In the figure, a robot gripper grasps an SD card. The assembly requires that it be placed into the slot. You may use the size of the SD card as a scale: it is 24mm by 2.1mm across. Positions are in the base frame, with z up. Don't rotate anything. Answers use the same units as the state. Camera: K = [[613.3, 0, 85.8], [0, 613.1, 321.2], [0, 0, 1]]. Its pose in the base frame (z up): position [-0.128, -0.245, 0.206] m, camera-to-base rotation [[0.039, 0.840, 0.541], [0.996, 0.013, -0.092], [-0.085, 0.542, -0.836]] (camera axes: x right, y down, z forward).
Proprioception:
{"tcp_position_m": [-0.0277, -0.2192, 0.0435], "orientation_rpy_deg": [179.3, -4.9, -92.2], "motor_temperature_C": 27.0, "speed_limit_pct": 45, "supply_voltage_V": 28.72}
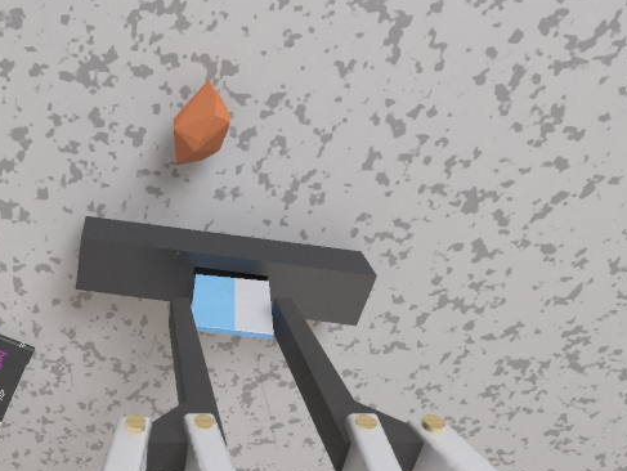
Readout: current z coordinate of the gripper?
0.0435
